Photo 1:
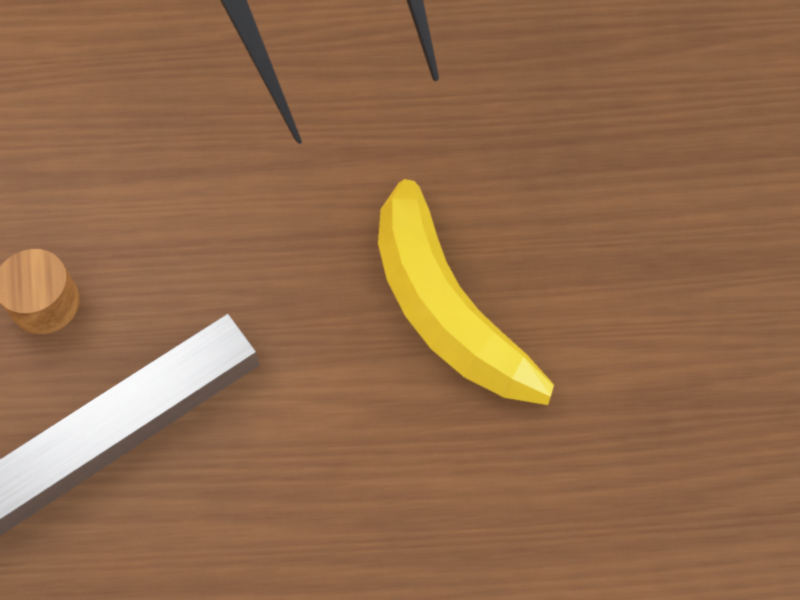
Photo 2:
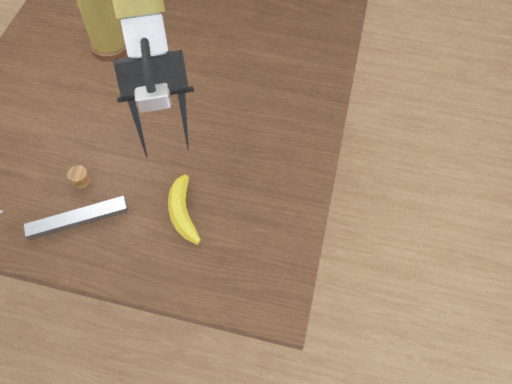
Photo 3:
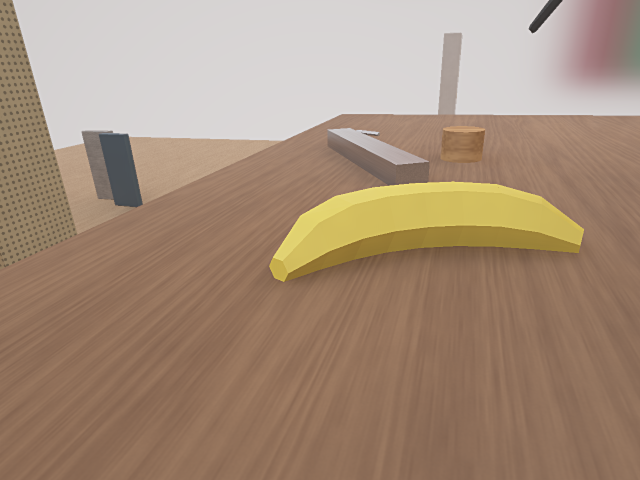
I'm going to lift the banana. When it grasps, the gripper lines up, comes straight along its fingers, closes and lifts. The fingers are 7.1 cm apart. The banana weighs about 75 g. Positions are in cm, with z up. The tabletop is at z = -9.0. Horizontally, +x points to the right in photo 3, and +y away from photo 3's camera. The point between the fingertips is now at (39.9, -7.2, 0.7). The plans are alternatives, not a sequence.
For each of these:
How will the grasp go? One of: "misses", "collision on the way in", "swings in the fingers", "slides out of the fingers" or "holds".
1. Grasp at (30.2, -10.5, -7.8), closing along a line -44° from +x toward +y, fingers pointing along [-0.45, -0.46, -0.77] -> holds
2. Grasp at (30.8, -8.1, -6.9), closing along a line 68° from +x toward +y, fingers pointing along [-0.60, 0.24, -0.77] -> slides out of the fingers
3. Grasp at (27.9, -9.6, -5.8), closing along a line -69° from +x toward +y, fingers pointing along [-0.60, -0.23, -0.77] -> misses
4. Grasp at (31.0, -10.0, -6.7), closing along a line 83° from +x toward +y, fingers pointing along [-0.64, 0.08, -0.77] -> slides out of the fingers
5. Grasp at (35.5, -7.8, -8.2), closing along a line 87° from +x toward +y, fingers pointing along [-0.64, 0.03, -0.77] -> holds
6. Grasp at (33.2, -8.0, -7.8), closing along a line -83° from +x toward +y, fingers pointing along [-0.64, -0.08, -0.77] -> holds
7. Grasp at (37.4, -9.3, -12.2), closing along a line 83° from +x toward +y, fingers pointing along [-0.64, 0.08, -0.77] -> collision on the way in
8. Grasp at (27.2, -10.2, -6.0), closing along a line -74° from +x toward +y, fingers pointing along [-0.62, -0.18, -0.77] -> misses
